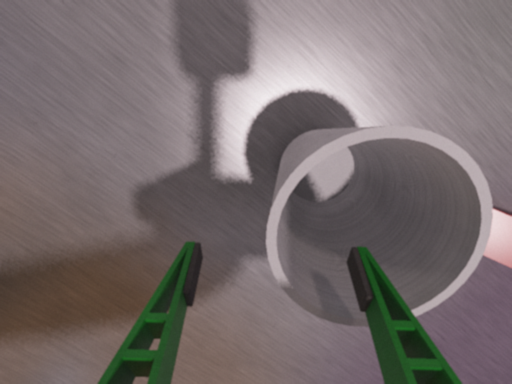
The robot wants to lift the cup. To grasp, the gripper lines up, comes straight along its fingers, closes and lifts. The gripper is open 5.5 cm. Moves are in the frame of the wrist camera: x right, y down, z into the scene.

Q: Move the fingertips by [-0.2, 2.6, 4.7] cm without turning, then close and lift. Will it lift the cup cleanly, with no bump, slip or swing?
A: No

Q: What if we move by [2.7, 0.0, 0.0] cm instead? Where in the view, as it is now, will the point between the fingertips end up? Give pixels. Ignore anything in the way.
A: [348, 251]

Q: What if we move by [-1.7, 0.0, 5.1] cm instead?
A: [238, 232]

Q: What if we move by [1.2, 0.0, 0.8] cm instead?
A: [302, 247]

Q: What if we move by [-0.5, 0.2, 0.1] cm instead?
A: [262, 256]

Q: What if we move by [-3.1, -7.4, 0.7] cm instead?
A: [197, 63]

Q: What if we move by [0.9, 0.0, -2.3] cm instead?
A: [310, 269]

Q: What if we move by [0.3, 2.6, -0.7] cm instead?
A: [285, 329]

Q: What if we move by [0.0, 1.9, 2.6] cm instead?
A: [271, 280]
